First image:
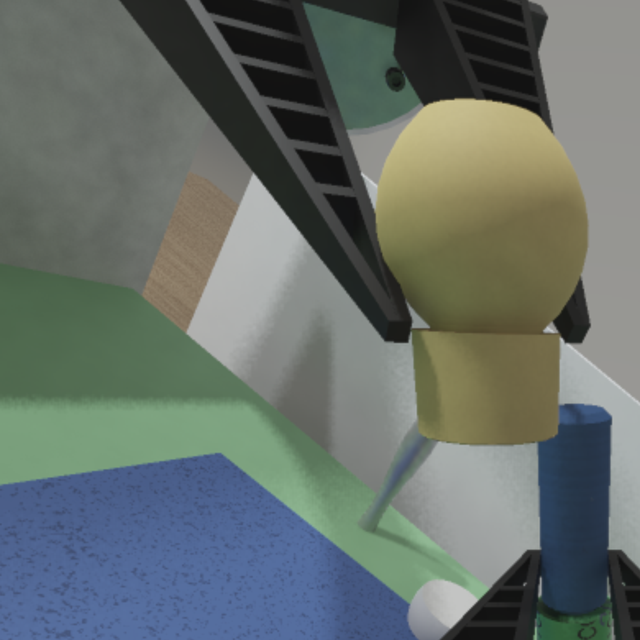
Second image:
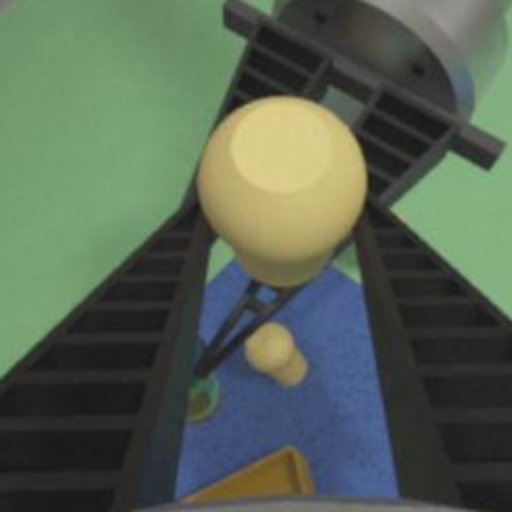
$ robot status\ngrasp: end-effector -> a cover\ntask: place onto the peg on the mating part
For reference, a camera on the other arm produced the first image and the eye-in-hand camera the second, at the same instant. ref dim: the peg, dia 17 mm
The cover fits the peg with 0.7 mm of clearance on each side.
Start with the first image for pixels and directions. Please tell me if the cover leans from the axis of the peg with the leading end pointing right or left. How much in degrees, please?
left, 2 degrees
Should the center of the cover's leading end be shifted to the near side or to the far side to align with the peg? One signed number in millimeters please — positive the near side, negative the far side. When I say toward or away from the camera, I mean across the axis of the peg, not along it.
-30.4
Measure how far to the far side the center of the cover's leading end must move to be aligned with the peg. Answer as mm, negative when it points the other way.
+30.4
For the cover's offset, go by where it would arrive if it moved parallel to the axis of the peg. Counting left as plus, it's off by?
16.8 mm
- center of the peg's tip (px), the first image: [574, 409]
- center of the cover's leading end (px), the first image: [489, 431]
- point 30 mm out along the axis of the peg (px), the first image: [574, 259]
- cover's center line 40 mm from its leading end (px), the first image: [483, 158]
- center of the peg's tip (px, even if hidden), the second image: [150, 317]
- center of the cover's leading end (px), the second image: [283, 236]
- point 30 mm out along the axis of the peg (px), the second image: [127, 277]
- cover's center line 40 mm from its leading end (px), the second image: [282, 158]
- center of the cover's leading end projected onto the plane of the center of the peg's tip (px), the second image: [282, 239]
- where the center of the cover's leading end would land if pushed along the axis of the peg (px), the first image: [489, 441]
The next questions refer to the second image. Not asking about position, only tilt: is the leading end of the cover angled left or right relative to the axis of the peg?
right
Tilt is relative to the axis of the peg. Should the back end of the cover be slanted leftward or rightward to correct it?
It should be slanted rightward.
